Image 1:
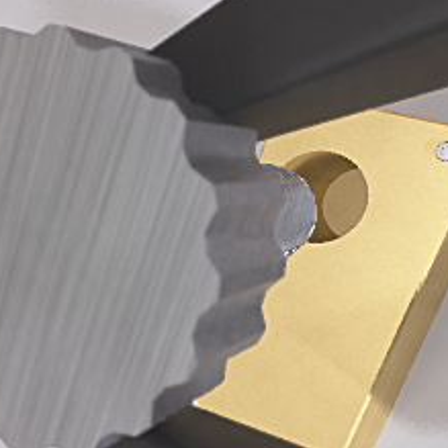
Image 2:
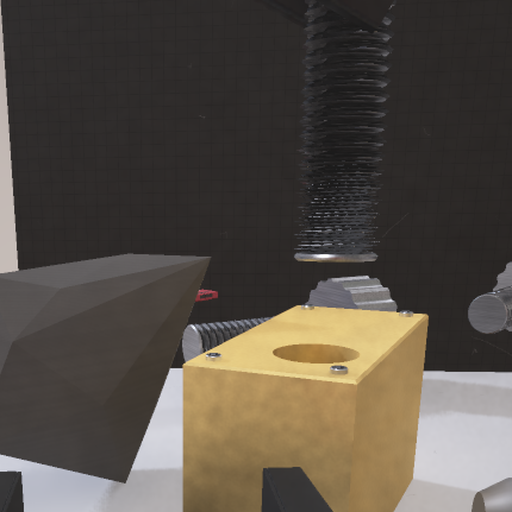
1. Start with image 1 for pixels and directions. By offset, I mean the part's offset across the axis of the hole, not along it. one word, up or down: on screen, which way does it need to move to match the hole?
up

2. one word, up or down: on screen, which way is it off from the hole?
down

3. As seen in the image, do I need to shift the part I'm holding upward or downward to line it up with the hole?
upward

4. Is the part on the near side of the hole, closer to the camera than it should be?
No

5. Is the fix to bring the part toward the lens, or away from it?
Toward the lens, 2.9 mm.

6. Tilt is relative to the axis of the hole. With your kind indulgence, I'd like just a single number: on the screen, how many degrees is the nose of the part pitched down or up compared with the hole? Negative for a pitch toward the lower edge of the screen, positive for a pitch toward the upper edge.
+4°

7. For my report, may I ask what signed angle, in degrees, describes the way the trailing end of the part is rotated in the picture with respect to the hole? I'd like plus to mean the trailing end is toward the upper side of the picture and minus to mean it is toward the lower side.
-4°

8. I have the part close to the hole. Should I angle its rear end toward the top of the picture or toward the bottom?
Top
